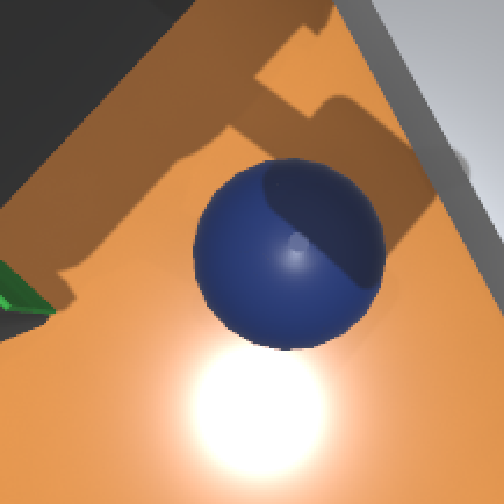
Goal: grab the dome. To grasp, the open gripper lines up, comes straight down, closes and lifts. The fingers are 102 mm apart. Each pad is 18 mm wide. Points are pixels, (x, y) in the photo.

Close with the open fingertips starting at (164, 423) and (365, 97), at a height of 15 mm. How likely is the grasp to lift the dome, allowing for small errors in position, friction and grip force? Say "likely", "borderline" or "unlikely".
borderline
